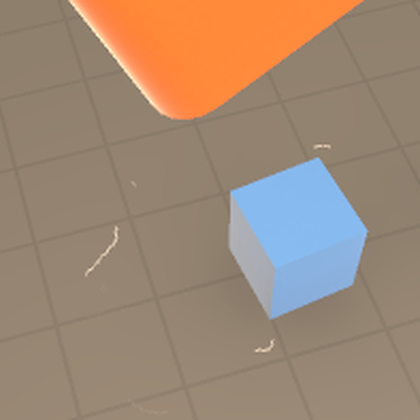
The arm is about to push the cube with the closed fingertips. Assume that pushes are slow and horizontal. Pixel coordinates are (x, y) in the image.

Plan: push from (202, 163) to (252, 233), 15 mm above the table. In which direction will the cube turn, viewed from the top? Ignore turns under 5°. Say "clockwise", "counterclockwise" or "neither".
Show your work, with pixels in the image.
In the image, it goes mostly down.
The center of mass is at (293, 240). Projected to the push's height, it's at (294, 233).
The push's line passes left of the center of mass.
Pushing down, left of the center of mass, turns it counterclockwise.
Answer: counterclockwise
